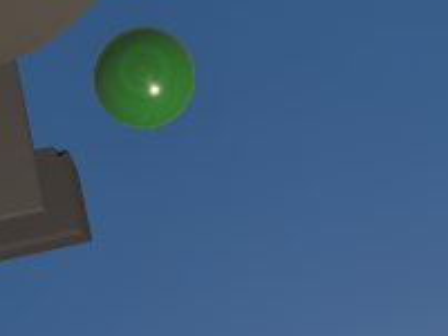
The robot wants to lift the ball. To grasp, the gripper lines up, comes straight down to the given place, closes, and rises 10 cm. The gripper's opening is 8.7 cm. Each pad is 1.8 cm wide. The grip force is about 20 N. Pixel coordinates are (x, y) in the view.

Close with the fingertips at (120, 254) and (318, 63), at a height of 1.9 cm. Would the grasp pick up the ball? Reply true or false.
false
